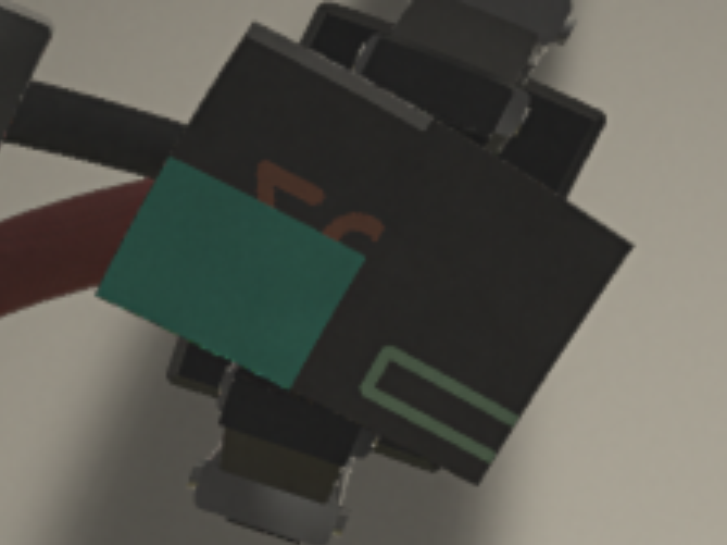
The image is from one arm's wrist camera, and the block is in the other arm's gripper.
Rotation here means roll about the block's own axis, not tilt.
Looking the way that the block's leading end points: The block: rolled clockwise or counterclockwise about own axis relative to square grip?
counterclockwise

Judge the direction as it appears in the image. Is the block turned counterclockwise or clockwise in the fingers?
clockwise

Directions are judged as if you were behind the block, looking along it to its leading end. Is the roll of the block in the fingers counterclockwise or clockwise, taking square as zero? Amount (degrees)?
9° counterclockwise
